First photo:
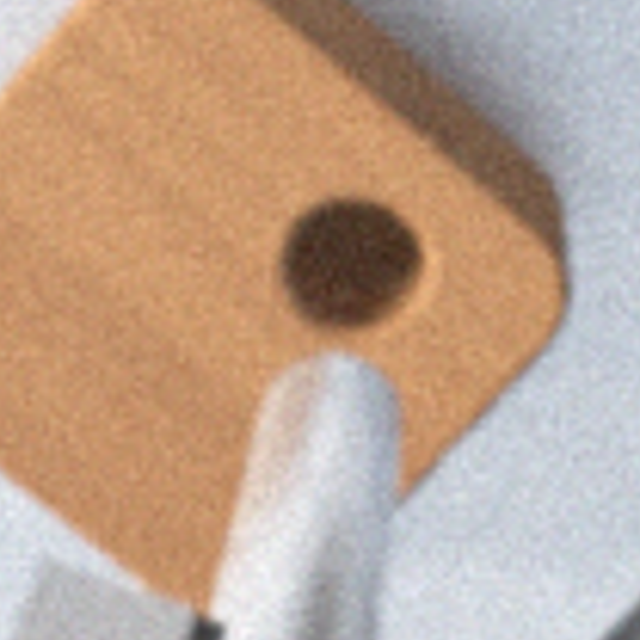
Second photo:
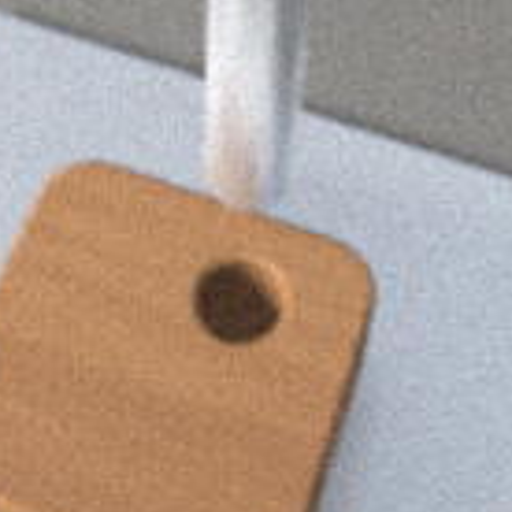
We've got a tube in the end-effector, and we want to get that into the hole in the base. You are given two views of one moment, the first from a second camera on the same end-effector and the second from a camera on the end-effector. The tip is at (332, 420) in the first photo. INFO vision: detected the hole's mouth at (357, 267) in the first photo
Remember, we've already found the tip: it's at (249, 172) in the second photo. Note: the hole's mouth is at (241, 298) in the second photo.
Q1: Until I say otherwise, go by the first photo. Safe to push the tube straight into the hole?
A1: Yes. It's lined up and straight, so push it straight in.
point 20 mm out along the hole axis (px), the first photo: (342, 346)
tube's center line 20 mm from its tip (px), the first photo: (312, 536)
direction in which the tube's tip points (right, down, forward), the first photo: [0.00, -0.27, 0.96]
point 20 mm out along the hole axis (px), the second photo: (244, 231)
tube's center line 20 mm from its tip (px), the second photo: (255, 82)
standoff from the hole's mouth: 35 mm
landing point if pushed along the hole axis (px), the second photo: (243, 298)
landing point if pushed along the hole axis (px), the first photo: (359, 268)
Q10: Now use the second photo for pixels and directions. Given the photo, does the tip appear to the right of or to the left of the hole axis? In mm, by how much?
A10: 0 mm
